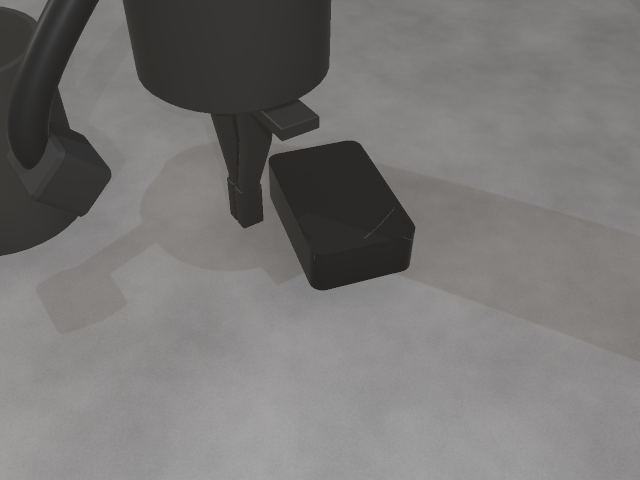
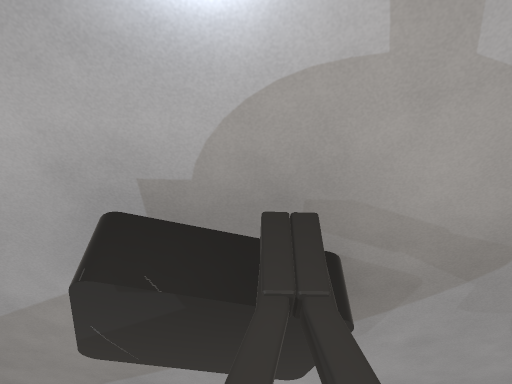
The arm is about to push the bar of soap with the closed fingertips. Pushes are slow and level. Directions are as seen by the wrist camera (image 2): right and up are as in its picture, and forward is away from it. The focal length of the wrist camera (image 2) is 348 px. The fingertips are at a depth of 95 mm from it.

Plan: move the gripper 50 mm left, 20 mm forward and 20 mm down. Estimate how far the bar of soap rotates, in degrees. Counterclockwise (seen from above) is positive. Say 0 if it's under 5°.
30

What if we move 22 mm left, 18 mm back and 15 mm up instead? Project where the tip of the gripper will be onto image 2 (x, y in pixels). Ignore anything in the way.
(195, 166)

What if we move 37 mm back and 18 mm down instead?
(308, 352)

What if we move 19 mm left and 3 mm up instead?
(219, 216)
